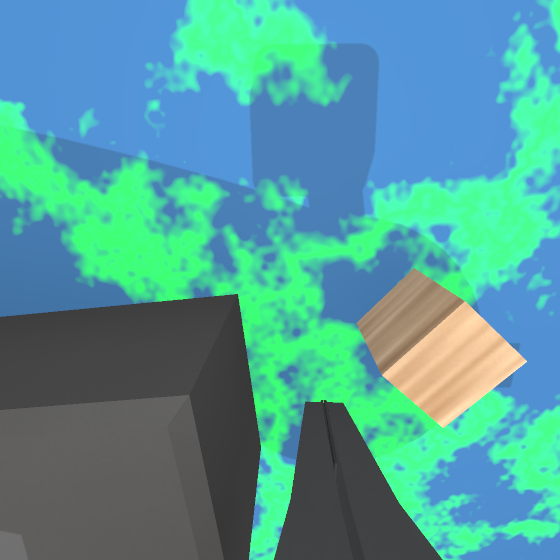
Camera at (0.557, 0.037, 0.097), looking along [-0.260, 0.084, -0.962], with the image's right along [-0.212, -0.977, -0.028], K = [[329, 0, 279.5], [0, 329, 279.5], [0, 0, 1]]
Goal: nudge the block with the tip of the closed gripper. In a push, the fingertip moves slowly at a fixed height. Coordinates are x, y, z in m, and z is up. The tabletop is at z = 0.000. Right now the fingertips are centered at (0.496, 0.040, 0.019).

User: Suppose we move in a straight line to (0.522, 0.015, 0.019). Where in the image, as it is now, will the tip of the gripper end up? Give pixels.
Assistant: (405, 313)

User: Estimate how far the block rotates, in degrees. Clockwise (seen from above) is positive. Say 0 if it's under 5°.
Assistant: 54
